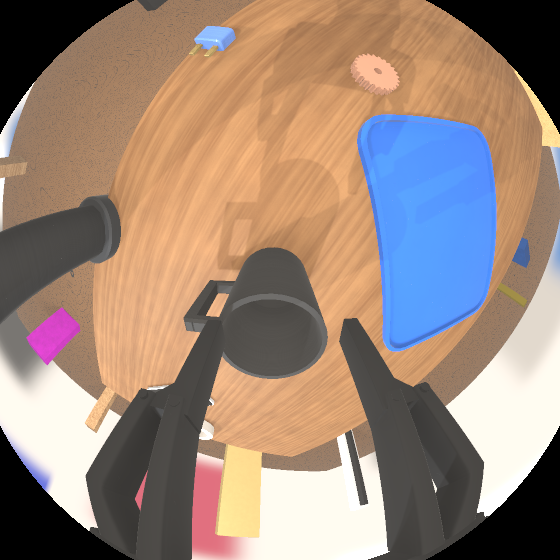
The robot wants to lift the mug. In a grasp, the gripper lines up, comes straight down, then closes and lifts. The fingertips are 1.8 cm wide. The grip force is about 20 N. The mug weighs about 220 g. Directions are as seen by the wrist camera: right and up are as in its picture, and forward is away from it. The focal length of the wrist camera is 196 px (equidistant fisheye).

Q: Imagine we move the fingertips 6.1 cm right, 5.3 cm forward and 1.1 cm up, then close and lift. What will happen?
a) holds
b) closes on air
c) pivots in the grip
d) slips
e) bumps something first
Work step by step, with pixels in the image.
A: Open fingertips: (312, 304) and (385, 301)
Their height above the table: 5.3 cm
Way in: a finger hits the mug at (325, 331).
Answer: e
